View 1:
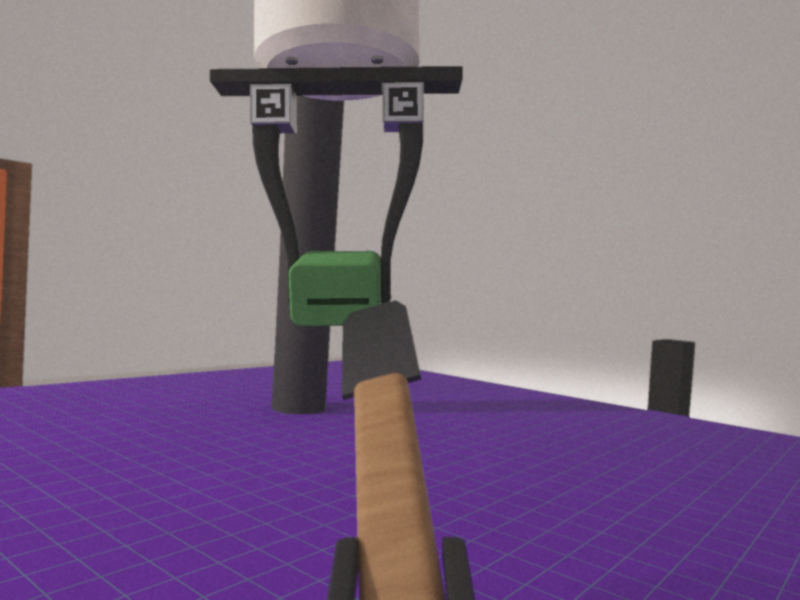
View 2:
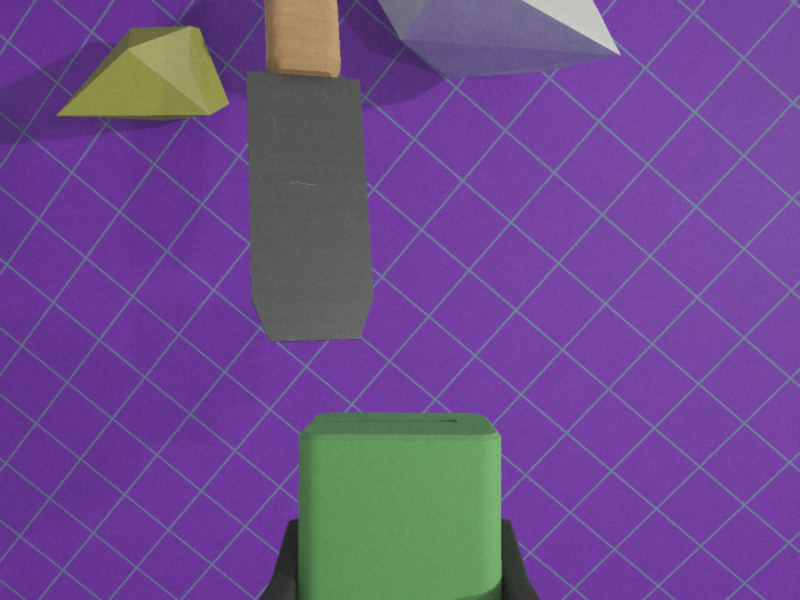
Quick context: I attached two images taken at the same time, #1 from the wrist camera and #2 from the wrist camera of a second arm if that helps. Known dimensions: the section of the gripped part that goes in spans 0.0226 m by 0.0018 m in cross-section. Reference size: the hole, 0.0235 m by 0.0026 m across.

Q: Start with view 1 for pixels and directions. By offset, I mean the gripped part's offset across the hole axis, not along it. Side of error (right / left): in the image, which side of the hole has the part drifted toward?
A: Right
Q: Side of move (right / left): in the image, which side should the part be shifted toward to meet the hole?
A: Left
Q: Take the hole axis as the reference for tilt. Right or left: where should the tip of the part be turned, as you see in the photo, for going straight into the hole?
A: right
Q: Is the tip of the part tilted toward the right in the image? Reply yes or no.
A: no
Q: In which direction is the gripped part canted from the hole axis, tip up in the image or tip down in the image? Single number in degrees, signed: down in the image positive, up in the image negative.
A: -11
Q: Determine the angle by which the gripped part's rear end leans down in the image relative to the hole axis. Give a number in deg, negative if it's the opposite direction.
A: 11
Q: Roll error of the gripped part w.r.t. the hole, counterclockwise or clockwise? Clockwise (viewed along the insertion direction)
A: Counterclockwise
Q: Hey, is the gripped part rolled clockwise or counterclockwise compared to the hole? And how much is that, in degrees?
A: 15 deg counterclockwise
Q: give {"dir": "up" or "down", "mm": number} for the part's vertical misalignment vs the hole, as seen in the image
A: {"dir": "up", "mm": 1.3}
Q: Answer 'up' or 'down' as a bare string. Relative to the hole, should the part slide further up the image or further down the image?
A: down
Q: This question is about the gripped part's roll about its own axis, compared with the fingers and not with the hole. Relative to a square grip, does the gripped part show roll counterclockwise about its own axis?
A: Yes
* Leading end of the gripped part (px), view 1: [373, 307]
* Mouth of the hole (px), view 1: [337, 301]
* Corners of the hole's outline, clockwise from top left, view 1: [306, 298], [368, 298], [368, 304], [307, 305]
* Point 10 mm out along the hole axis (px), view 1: [335, 307]
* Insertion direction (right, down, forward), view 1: [0.00, -0.21, 0.98]
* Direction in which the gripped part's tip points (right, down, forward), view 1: [-0.08, -0.40, 0.91]
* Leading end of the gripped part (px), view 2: [315, 340]
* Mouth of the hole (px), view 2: [392, 420]
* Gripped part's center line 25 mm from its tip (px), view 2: [309, 212]
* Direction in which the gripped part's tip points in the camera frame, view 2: [0.07, 0.97, -0.22]
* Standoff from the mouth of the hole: 14.7 mm
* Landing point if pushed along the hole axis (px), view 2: [314, 421]
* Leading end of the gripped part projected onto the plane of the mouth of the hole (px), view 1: [375, 298]
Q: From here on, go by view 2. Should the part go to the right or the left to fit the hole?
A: It should go to the right.
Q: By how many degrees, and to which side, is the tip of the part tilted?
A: 3° to the right
